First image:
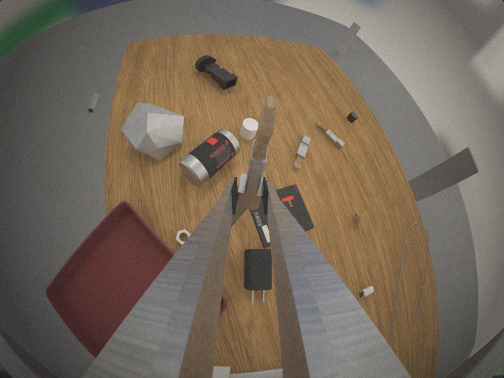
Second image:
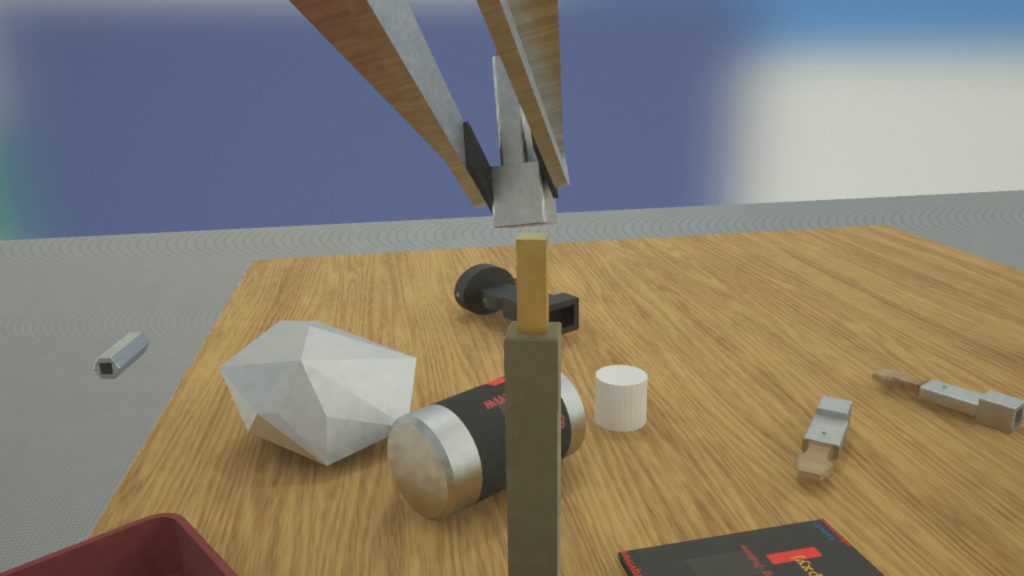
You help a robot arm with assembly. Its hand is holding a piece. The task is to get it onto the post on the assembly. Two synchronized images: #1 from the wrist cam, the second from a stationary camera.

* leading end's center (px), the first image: (248, 198)
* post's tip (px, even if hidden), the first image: (247, 185)
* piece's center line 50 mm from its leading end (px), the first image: (264, 132)
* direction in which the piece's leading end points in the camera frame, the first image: [-0.14, 0.57, 0.81]
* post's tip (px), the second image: (532, 236)
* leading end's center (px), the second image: (526, 225)
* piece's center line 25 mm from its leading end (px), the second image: (518, 123)
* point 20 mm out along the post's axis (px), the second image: (531, 159)
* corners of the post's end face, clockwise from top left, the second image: (519, 232), (548, 233), (546, 239), (516, 239)
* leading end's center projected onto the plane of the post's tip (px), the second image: (526, 246)
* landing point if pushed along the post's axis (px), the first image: (246, 201)
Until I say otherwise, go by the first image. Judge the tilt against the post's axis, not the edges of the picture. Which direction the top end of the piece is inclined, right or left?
It is inclined to the left.
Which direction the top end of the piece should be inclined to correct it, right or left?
It should be inclined to the right.
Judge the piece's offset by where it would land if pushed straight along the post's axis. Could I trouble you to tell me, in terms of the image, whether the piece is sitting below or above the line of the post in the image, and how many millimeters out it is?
Below, 11 mm
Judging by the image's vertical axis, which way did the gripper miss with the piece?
Down
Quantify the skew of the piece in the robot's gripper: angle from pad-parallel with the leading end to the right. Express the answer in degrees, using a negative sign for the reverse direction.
-8
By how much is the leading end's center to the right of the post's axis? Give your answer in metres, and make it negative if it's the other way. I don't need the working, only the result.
0.000
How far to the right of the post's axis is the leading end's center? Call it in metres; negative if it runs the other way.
0.000
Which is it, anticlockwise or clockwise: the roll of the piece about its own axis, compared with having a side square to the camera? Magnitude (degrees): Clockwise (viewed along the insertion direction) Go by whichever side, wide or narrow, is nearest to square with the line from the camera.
anticlockwise, 5 degrees
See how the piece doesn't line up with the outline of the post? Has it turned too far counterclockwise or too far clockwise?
clockwise
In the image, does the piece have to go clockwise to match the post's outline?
No.
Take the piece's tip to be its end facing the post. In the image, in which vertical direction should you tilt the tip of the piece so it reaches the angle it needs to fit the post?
Up
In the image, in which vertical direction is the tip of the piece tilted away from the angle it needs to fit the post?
Down
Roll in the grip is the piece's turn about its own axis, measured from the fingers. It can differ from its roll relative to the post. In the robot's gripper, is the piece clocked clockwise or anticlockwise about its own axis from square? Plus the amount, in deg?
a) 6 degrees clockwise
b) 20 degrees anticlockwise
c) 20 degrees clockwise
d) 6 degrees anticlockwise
a
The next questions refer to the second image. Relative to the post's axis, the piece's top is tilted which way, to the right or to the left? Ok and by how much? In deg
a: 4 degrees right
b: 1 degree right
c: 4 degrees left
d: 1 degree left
c
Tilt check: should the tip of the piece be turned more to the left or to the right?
left
